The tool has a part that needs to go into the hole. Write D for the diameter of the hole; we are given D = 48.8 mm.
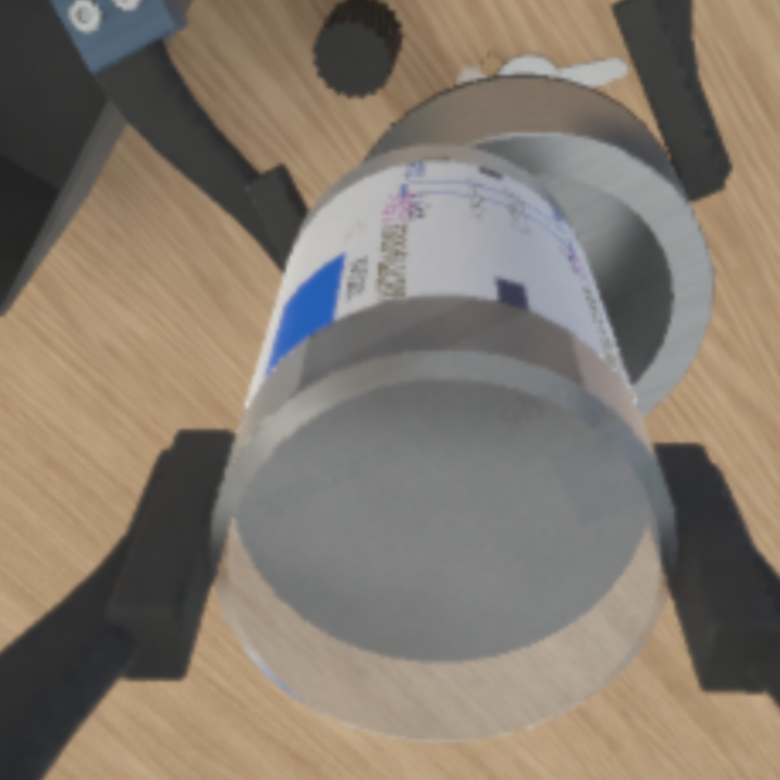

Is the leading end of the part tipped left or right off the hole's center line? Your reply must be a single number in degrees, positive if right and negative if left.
0
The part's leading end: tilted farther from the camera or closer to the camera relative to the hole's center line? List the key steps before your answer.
If it were straight, the part would be seen about 30° from end-on
It's seen about 21° from end-on
Its back end leans 30 - 21 = 9° closer to the camera, so its leading end points farther from the camera
So: Farther
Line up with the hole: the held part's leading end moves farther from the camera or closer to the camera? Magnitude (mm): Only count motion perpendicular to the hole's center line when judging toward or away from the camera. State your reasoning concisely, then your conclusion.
Leading end at x=437, y=289, hole at x=525, y=313
Gap along the axis ≈ 5.2 mm
Pushed straight in, it lands at x=436, y=273
Its miss has a component of 51.0 px closer to the camera
Scale that way ≈ 5.37 px/mm
Offset = 51.0 / 5.37 = 9.5 mm
So: 9.5 mm farther
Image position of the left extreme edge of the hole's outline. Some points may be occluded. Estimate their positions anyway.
x=379, y=331
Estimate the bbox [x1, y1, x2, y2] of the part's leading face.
[302, 154, 572, 410]
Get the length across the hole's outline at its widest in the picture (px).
297
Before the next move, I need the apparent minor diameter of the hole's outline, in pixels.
254
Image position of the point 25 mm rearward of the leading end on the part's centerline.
x=438, y=353
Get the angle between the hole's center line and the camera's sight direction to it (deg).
31
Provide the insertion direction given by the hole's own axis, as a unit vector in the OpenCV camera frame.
[-0.04, -0.60, 0.80]
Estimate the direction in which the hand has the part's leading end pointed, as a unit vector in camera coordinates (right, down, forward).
[-0.02, -0.47, 0.88]
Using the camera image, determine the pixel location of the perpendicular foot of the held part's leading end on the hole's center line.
x=528, y=329
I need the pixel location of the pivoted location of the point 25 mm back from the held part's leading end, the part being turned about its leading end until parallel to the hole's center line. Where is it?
x=442, y=378
